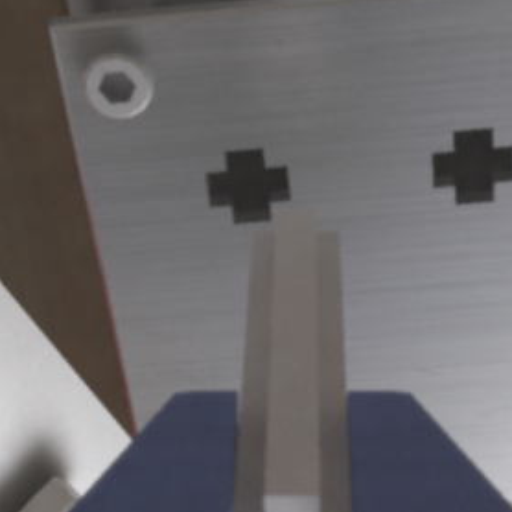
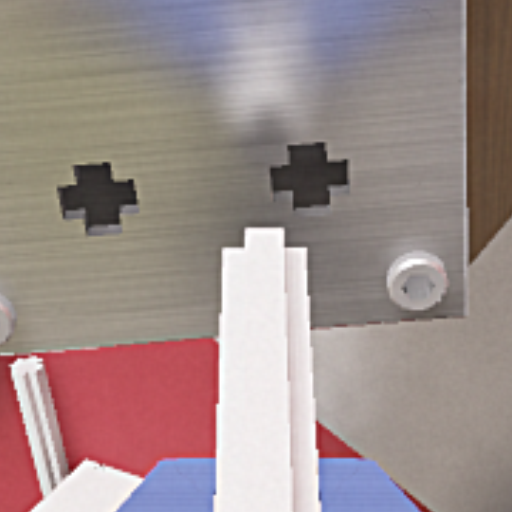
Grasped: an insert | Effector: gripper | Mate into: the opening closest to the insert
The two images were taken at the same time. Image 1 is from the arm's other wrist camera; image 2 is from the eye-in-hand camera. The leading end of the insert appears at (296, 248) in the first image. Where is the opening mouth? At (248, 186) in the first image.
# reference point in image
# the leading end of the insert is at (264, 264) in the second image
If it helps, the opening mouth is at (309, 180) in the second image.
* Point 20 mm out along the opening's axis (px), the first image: (242, 299)
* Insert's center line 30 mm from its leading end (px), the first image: (293, 440)
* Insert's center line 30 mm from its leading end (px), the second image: (266, 474)
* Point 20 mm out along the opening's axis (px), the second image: (315, 276)
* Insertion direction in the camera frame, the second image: [0.00, -0.61, 0.79]
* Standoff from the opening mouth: 1.44 cm
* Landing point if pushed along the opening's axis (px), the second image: (264, 196)
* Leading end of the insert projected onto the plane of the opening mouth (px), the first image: (295, 170)

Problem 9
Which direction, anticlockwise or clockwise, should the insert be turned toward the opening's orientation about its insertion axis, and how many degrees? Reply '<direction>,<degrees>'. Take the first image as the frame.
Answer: anticlockwise,5.7

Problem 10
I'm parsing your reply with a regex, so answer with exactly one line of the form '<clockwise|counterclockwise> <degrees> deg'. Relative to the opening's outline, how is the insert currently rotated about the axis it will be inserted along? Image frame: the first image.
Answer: clockwise 5.7 deg

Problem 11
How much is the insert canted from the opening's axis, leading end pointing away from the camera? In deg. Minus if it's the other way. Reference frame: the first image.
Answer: +4.1

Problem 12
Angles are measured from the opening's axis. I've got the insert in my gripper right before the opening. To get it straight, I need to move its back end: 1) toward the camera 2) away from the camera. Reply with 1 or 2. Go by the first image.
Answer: 2

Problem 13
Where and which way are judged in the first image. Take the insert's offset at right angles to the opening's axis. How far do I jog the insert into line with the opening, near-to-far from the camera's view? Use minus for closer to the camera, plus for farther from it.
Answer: +1.9 mm

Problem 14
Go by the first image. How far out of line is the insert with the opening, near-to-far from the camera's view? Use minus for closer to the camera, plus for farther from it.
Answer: -1.9 mm

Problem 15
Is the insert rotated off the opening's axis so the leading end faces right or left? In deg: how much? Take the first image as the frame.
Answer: Right, 0.6°
